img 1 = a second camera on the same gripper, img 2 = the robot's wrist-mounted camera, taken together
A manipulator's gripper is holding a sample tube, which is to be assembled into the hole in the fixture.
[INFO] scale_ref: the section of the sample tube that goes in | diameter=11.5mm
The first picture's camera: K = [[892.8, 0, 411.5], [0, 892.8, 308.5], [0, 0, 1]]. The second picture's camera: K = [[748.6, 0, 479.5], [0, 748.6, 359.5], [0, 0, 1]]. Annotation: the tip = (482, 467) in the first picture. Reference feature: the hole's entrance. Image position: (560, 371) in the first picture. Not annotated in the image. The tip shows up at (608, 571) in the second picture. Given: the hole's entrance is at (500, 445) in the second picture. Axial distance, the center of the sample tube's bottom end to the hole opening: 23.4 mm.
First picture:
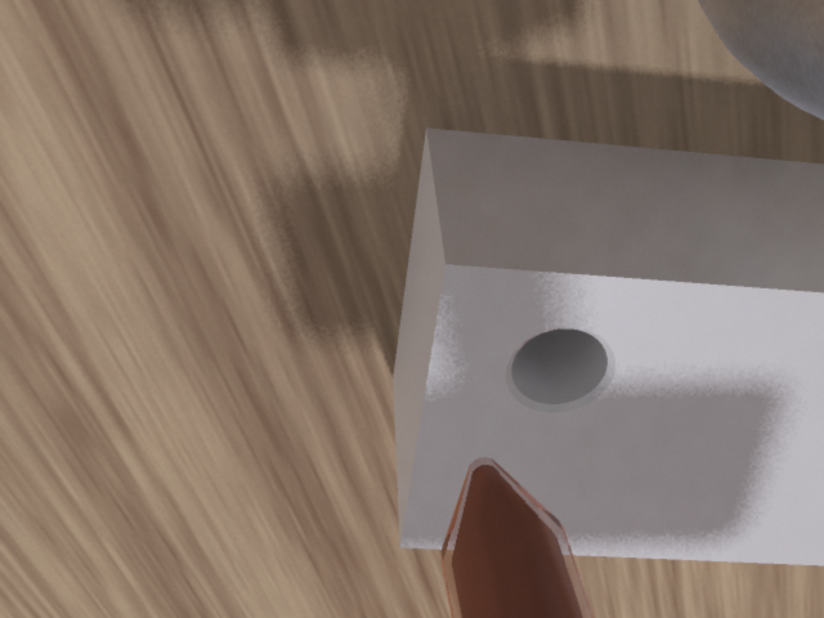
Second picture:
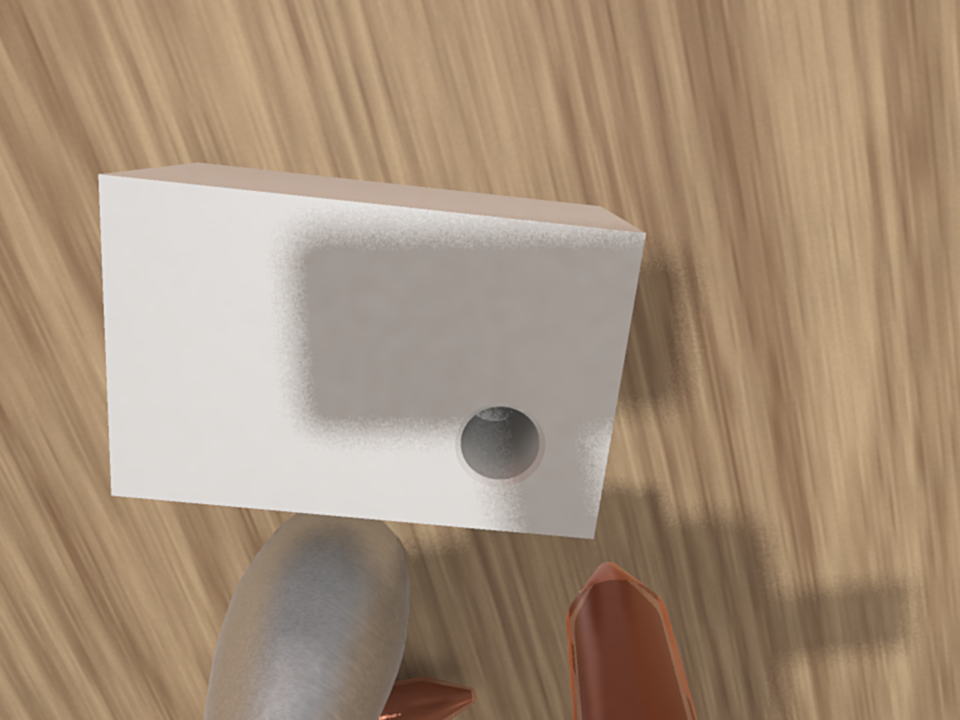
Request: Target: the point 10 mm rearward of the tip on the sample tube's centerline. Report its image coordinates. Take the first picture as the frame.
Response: (503, 546)
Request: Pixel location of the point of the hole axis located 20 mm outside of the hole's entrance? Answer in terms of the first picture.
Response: (594, 488)
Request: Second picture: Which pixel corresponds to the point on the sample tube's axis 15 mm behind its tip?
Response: (622, 651)
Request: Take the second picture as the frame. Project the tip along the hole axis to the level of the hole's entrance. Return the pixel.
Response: (582, 486)
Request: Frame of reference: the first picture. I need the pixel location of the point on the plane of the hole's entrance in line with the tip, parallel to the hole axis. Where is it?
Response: (461, 328)
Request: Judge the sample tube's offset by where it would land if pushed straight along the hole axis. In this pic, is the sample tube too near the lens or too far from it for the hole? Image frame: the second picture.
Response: Too far
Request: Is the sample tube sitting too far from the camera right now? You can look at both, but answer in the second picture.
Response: Yes
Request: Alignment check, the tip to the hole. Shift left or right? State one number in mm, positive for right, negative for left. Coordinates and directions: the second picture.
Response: -11.0
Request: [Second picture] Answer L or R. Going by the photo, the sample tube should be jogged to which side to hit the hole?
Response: L
